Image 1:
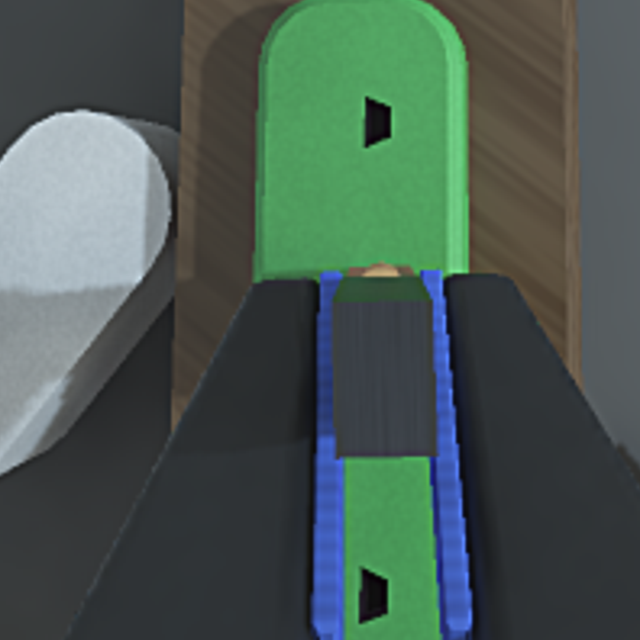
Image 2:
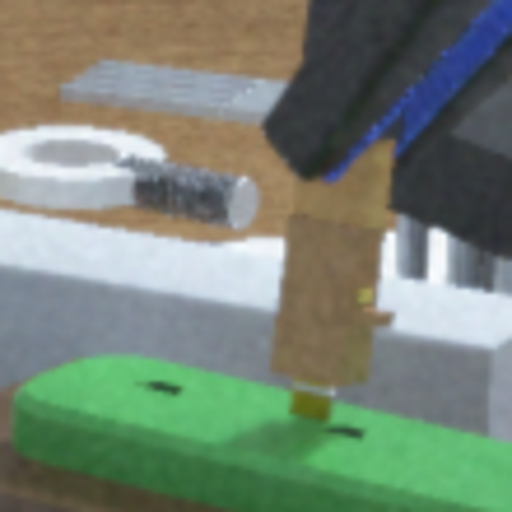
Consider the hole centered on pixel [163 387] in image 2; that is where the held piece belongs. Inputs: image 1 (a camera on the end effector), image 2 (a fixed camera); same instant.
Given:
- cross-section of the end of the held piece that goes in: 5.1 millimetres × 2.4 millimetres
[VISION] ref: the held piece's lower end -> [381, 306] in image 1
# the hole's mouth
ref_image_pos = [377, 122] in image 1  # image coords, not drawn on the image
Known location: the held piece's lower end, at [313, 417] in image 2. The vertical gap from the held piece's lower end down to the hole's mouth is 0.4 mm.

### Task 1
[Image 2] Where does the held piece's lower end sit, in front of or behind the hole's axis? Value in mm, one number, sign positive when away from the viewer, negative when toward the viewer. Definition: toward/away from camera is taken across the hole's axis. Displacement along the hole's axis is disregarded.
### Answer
-11
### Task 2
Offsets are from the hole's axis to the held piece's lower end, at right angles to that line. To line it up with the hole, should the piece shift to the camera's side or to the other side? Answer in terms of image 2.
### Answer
the other side
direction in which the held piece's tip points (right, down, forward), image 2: [-0.12, 0.98, 0.16]
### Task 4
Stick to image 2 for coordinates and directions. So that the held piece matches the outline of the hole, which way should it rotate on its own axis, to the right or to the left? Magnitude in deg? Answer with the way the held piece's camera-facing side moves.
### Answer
left, 2.5°
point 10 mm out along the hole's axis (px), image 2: [165, 303]
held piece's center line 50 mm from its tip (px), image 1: [383, 358]
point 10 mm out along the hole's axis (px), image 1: [359, 119]
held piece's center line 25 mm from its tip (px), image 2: [340, 198]
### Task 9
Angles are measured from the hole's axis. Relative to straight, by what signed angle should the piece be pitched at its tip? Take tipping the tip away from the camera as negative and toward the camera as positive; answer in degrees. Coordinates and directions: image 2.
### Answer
-9.4°
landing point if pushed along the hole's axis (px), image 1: [382, 306]
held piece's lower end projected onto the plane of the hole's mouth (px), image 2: [313, 420]
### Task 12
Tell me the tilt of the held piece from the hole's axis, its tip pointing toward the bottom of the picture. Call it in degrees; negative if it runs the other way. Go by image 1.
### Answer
+0.8
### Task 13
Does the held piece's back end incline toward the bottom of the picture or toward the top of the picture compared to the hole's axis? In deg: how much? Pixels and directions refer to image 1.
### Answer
up, 0.8°
